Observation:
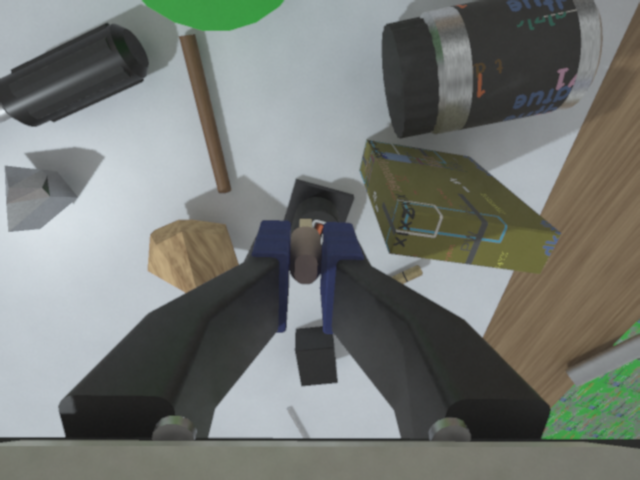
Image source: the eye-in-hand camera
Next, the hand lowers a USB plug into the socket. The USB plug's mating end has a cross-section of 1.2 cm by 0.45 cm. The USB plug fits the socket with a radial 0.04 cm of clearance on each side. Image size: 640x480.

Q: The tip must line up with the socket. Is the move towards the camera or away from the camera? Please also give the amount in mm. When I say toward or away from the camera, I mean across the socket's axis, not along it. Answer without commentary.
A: Away, 18.1 mm
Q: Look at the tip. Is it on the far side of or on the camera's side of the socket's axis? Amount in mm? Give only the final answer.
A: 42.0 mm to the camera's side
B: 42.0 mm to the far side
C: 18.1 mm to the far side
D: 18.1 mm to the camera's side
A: D
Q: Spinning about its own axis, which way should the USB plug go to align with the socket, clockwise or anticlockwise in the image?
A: It should go clockwise.
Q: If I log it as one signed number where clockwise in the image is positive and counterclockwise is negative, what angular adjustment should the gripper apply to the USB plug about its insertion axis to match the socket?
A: 14°
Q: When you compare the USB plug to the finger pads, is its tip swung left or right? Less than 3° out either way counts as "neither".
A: neither
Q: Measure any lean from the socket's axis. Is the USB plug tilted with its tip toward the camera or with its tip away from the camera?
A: It's tilted 7° with its tip away from the camera.
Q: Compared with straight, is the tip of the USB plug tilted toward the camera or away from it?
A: The tip is tilted 7° away from the camera.
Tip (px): (305, 233)
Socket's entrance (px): (316, 234)
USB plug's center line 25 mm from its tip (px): (305, 263)
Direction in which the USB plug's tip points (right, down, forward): [-0.04, -0.38, 0.92]
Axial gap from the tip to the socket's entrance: 32.5 mm
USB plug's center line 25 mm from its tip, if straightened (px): (305, 271)
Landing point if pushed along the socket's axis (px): (305, 199)
